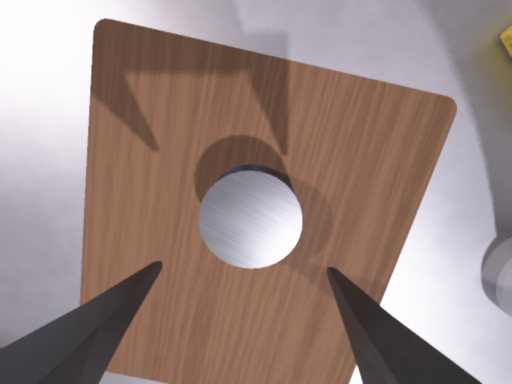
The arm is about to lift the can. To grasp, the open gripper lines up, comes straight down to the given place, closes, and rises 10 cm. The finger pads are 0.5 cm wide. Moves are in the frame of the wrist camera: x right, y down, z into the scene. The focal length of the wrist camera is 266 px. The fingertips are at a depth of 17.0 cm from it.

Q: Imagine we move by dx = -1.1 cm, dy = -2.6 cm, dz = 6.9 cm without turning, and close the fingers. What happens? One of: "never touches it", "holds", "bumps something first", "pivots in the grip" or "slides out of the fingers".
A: bumps something first

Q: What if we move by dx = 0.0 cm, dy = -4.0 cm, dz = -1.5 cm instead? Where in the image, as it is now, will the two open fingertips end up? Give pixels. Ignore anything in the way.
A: (153, 202) and (333, 207)

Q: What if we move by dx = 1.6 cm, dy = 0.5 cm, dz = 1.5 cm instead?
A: (192, 265) and (344, 270)

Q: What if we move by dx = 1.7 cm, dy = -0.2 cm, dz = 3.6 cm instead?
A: (200, 248) and (336, 253)

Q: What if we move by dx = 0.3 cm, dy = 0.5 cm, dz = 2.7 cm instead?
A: (179, 260) and (321, 265)

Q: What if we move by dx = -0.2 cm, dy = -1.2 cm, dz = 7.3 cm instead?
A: (188, 230) and (303, 233)

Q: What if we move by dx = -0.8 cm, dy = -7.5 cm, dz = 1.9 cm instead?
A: (160, 151) and (307, 155)

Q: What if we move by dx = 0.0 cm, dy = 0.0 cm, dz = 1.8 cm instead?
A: (170, 257) and (319, 262)

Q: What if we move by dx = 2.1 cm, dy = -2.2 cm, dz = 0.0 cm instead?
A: (195, 230) and (360, 235)
